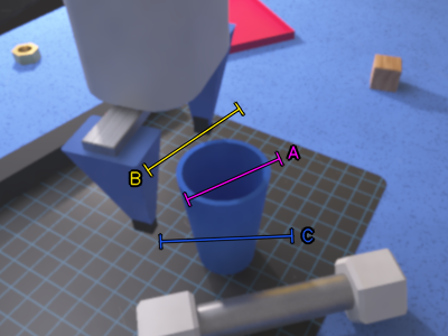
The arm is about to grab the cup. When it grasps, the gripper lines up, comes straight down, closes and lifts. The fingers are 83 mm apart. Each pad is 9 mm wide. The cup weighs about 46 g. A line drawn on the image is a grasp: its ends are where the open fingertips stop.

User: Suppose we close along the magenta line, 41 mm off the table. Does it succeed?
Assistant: No.
